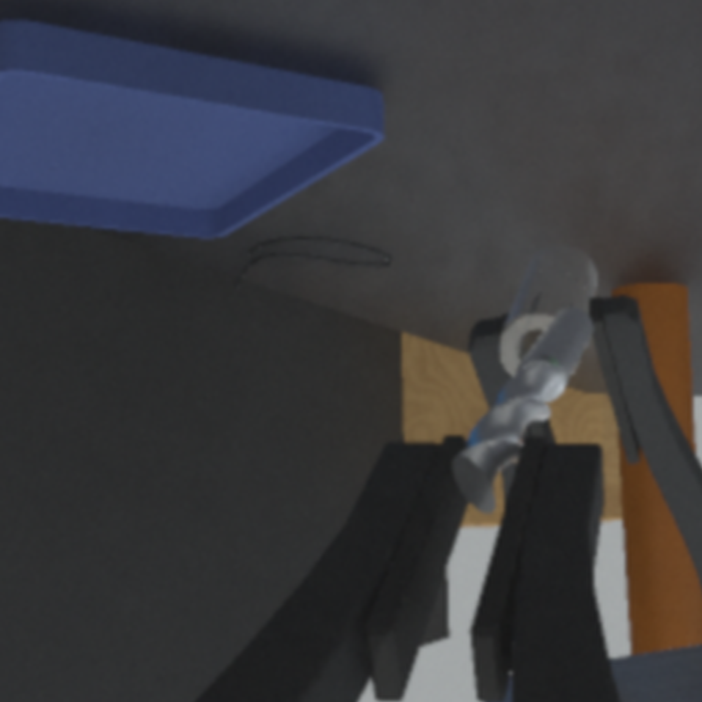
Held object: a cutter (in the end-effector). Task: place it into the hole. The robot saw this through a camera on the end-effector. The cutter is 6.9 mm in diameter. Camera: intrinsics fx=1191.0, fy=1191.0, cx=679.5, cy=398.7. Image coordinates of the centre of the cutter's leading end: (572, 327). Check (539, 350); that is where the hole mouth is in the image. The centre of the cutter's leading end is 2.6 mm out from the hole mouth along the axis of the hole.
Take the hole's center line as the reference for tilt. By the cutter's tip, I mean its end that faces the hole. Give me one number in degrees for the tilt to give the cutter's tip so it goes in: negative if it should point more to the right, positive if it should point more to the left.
+4°

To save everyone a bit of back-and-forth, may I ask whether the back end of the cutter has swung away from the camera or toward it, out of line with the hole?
Toward

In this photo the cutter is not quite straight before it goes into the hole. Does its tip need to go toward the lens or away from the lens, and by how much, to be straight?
Toward the lens, 10°

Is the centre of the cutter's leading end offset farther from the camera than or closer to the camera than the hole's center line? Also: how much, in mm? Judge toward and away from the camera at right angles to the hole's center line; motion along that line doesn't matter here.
closer, 7 mm

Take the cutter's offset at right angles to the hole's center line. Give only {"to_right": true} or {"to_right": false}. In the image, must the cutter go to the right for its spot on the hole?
{"to_right": false}

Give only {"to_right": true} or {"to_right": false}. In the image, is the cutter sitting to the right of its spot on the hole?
{"to_right": true}

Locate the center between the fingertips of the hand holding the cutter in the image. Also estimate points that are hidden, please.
(497, 465)

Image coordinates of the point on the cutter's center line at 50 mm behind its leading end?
(521, 409)

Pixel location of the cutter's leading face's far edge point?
(568, 342)

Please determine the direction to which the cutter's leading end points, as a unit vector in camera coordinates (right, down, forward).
[0.04, -0.26, 0.96]

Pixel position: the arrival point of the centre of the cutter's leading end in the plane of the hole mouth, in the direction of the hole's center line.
(574, 321)

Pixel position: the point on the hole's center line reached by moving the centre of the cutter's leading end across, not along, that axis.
(537, 357)
